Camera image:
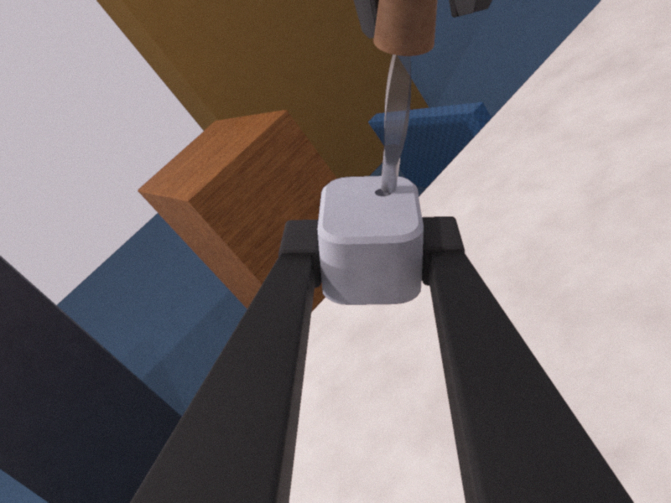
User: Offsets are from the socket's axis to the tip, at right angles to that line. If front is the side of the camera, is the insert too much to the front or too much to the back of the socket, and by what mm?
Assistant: Too much to the back, 1.0 mm.
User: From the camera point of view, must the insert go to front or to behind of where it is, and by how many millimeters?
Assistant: To front, 1.0 mm
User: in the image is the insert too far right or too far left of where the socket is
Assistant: too far right
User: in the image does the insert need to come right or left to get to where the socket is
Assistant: left
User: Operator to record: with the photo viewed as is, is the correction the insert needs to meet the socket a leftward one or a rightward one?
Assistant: Leftward
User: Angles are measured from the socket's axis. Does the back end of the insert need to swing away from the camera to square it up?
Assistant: Yes
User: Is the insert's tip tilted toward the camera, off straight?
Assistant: No.
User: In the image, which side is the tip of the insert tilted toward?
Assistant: Left
